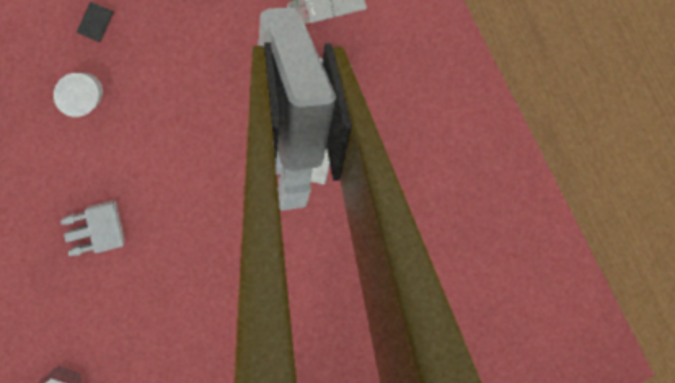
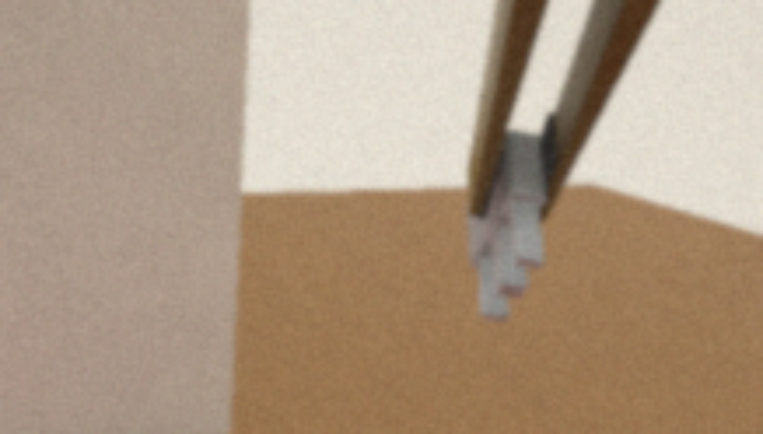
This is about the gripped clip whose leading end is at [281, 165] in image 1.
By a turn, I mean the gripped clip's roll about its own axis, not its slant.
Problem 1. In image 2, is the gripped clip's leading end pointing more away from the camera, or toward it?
toward
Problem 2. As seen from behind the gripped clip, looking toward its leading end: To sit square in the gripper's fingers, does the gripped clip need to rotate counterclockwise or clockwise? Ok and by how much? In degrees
clockwise, 8°
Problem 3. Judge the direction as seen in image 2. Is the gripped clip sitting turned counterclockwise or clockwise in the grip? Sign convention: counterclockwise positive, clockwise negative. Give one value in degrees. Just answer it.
-8
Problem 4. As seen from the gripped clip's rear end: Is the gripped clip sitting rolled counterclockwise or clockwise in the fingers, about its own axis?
counterclockwise
